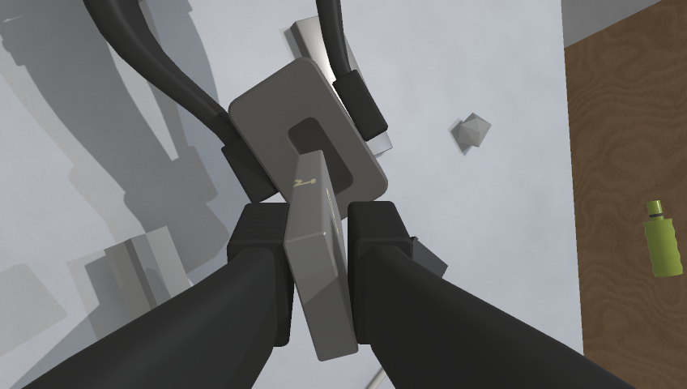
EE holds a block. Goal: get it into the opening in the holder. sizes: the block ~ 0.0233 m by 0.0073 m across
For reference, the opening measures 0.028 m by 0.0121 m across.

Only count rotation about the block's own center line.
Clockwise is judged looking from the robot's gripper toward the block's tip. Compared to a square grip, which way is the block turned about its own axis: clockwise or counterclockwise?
counterclockwise

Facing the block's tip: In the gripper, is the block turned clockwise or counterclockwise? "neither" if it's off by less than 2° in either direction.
clockwise

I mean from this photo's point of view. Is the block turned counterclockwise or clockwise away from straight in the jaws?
counterclockwise

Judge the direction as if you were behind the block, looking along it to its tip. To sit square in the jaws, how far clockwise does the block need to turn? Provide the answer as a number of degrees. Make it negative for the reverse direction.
14
